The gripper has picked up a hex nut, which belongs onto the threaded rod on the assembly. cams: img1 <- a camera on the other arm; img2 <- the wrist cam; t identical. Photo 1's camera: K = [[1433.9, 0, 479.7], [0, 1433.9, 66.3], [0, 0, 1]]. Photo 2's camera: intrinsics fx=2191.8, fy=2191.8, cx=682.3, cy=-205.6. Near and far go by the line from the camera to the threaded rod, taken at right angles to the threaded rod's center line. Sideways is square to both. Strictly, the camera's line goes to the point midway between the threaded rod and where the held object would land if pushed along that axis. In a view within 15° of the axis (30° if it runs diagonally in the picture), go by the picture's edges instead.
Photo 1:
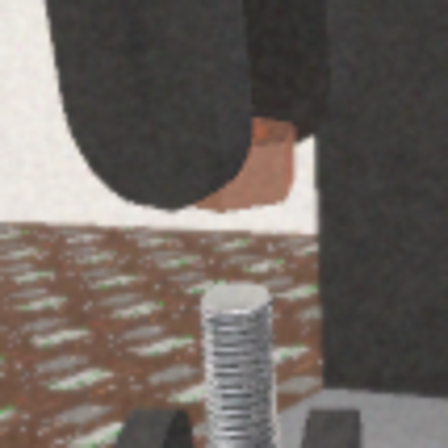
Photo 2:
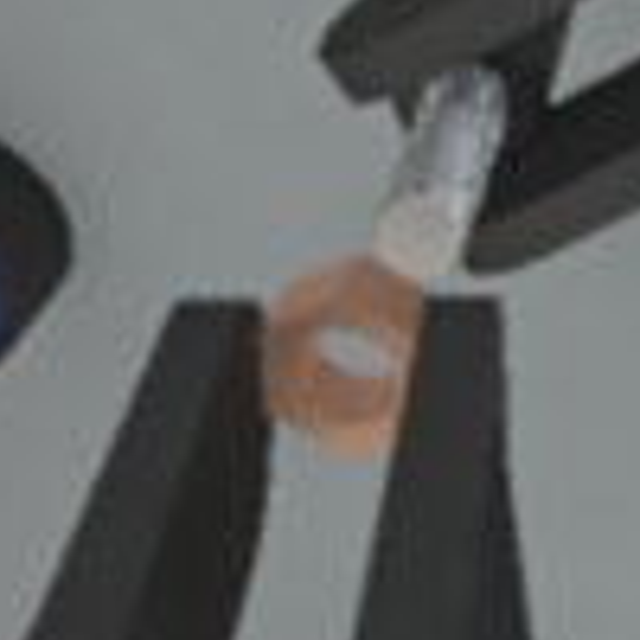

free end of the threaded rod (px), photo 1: [236, 296]
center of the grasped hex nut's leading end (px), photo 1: [232, 192]
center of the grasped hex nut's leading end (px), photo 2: [365, 329]
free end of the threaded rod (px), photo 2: [417, 241]
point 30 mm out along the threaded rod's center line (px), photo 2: [306, 547]
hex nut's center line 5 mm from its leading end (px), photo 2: [344, 378]
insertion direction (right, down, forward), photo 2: [0.07, -0.32, 0.94]
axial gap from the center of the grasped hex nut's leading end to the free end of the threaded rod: 8 mm
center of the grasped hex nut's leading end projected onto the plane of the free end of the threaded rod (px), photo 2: [393, 256]
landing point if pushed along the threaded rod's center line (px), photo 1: [237, 286]
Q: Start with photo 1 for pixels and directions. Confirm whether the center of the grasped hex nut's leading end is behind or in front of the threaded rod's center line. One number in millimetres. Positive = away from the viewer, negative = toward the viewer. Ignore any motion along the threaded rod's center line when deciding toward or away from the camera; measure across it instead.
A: +2
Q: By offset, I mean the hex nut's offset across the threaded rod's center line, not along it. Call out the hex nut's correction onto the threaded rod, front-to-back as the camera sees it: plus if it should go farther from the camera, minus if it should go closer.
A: -2 mm
